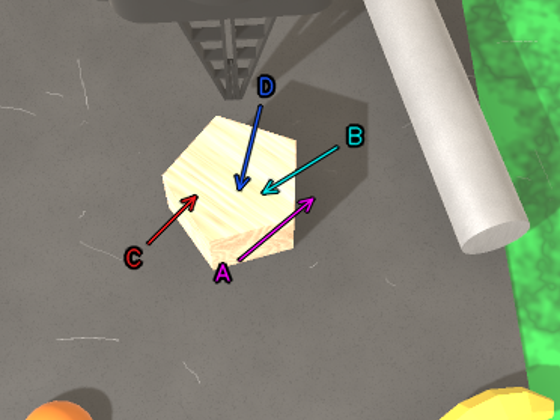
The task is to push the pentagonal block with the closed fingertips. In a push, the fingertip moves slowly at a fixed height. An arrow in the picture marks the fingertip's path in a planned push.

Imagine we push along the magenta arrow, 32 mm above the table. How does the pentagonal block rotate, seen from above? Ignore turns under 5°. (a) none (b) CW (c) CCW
c
